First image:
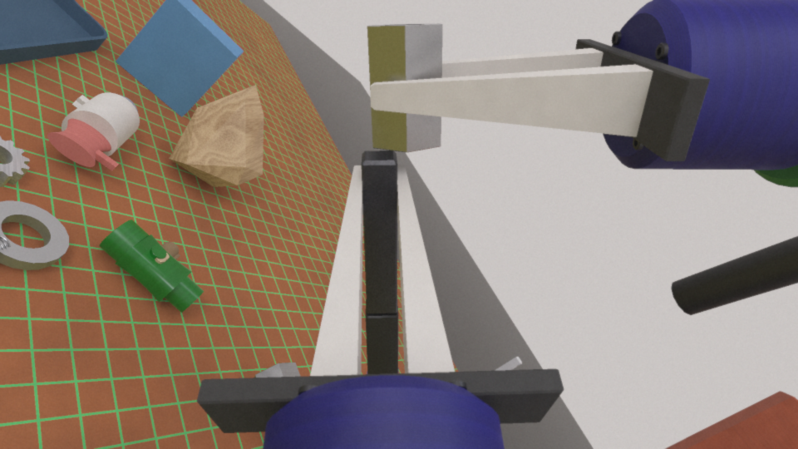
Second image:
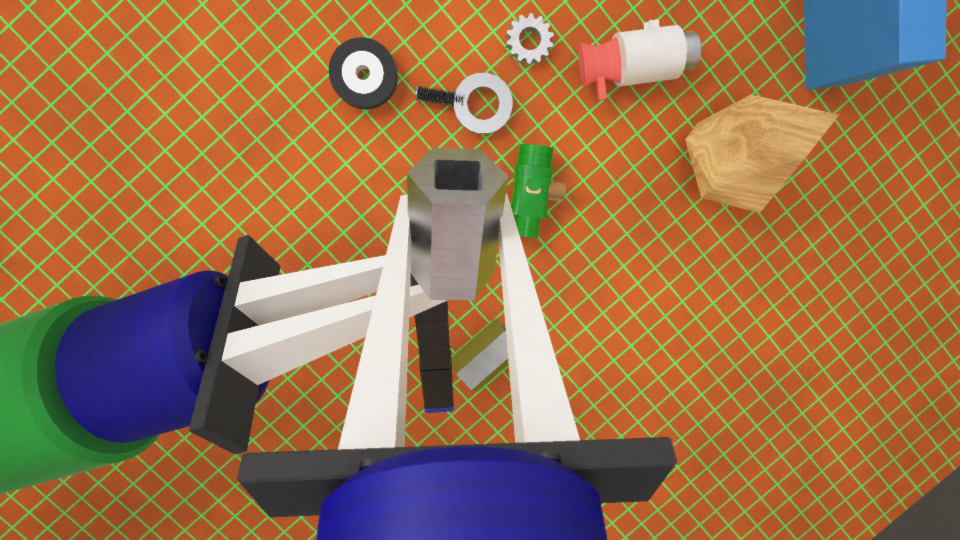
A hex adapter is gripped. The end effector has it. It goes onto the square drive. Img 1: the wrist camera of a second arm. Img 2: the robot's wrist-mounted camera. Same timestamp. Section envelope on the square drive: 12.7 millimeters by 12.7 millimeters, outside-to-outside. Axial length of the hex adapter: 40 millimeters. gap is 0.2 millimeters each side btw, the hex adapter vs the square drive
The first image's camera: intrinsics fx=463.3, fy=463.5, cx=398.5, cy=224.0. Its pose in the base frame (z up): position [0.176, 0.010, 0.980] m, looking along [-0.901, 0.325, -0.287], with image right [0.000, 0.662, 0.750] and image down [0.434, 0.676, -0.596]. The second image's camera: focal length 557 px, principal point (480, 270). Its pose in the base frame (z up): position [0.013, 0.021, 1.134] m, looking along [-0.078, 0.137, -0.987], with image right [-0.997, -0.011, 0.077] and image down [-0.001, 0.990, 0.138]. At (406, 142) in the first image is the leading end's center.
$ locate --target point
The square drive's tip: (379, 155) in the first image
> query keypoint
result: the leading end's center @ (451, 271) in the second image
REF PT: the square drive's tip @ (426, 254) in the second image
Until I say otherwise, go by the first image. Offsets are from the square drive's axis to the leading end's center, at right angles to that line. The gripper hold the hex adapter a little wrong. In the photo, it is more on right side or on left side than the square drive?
Right side
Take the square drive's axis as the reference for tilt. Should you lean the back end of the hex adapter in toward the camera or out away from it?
toward
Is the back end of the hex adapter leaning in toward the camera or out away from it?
away
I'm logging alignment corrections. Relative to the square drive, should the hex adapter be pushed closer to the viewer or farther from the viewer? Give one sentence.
It should be pushed closer to the viewer.
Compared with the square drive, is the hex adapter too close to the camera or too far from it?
Too far
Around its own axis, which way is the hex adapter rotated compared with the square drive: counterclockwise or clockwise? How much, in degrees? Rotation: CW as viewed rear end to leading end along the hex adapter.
3° clockwise
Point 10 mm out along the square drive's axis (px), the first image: (378, 128)
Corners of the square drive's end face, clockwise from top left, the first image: (364, 150), (393, 150), (394, 160), (364, 160)
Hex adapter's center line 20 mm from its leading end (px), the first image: (405, 87)
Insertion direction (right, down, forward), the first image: [0.00, 0.88, 0.47]
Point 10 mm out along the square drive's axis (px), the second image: (425, 233)
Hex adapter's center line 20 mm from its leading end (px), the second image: (454, 227)
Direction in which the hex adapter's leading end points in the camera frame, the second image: [-0.08, 0.67, 0.74]
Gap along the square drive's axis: 2 mm
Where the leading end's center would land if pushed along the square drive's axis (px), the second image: (451, 275)
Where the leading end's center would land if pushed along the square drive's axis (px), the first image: (406, 147)
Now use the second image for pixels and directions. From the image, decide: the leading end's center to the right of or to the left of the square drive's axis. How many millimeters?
8 mm right
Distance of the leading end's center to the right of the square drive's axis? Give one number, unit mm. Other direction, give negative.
8
